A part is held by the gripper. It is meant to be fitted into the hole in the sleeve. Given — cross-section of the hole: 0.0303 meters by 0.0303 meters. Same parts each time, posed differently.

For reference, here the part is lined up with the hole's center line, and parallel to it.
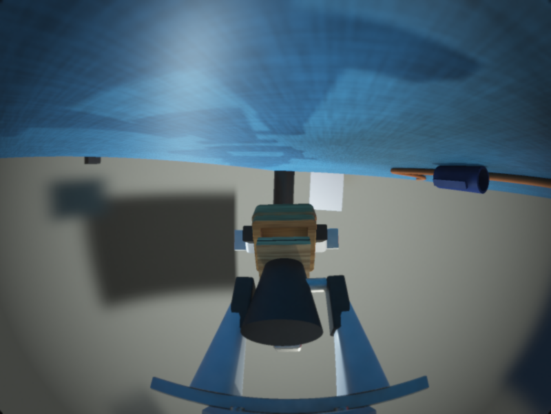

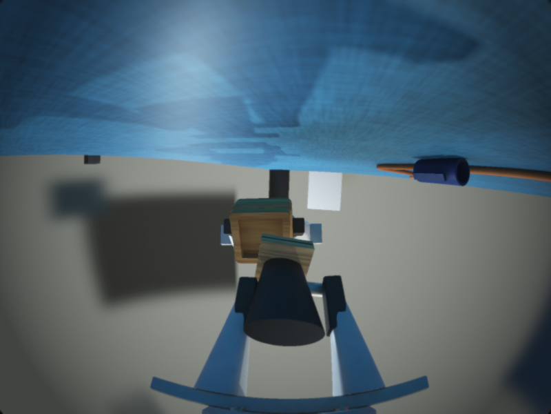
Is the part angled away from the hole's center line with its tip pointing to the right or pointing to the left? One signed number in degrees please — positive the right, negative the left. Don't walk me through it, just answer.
-2.4

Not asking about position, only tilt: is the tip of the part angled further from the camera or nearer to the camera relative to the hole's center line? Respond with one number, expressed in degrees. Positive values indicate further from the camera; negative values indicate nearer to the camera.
0.3

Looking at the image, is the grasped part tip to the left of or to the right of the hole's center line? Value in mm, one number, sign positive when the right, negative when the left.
15.5

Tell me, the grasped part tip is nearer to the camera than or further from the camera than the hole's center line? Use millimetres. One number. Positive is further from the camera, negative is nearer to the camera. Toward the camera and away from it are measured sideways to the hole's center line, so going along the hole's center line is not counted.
0.2

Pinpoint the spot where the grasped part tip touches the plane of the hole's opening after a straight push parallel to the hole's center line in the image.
(283, 243)

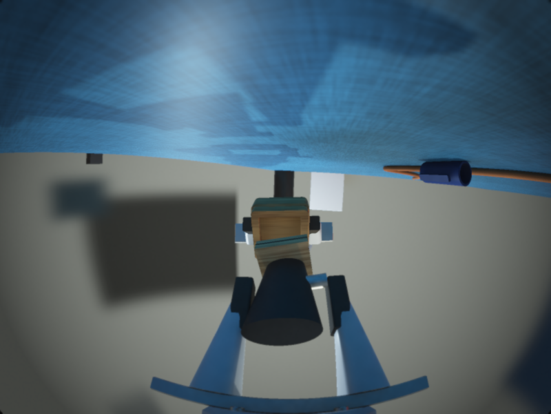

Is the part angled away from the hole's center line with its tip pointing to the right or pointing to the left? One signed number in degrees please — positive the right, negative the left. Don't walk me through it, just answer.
0.9

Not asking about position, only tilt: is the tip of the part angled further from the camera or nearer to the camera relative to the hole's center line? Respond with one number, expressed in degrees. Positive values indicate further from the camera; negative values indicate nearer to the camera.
0.7

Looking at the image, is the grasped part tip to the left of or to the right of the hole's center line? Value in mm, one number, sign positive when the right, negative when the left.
4.4

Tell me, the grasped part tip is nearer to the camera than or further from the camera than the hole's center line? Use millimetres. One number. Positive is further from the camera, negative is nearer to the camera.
0.5

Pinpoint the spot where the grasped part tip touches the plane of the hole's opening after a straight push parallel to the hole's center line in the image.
(286, 237)

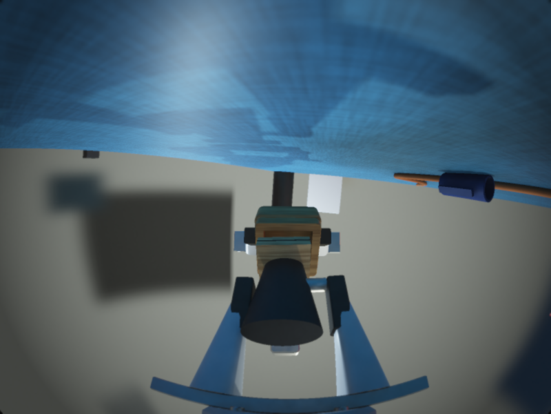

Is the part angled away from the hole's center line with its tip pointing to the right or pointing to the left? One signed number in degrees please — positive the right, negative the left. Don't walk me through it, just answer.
0.1

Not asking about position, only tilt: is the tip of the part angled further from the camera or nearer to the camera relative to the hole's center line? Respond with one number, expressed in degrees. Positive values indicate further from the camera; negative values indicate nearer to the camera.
-0.2

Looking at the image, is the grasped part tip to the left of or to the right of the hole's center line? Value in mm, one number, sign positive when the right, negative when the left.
-2.1

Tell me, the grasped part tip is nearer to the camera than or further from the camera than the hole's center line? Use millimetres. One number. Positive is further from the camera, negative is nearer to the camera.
0.0

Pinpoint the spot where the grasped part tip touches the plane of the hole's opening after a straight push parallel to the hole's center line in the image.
(284, 252)

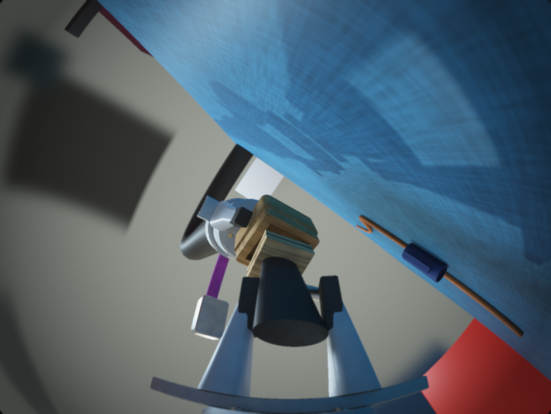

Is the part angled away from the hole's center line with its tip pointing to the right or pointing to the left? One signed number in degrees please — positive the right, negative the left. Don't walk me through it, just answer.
0.4

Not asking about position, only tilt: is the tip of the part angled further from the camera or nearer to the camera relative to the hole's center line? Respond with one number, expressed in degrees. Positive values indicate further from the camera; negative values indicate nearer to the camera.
4.6

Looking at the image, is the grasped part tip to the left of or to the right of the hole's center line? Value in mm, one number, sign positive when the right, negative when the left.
-0.1

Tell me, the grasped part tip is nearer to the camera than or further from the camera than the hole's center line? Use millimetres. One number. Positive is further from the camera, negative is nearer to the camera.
-0.1

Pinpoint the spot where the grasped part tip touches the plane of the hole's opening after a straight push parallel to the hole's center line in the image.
(277, 251)
